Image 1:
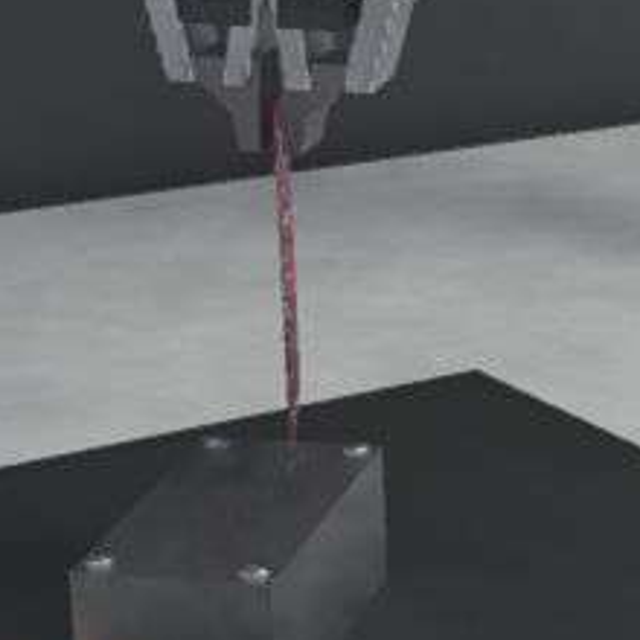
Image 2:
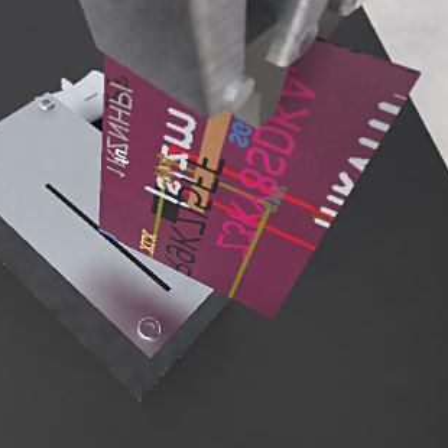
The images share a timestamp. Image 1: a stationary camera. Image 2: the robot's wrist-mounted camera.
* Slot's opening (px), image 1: (271, 489)
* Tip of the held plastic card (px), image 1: (295, 415)
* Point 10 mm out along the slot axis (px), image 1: (269, 452)
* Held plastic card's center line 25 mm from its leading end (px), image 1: (290, 324)
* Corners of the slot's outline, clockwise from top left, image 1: (298, 454), (305, 455), (242, 527), (235, 527)
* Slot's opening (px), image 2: (103, 233)
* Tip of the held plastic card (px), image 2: (181, 272)
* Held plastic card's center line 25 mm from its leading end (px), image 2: (195, 222)
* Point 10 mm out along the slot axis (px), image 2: (104, 215)
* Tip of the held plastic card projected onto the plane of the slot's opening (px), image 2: (177, 288)
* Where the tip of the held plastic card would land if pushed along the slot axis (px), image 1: (297, 452)
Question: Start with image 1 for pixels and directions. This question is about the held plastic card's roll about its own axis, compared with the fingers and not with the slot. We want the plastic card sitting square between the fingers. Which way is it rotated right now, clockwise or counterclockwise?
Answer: Right now it's rotated counterclockwise, by 16°.
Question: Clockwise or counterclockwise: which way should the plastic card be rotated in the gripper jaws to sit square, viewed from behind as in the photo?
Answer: Clockwise
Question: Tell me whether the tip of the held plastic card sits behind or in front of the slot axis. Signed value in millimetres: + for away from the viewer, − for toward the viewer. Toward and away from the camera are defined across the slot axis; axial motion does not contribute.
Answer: 28.0
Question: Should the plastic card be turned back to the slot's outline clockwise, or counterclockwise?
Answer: clockwise
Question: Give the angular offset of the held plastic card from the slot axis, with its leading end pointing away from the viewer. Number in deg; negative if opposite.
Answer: 0
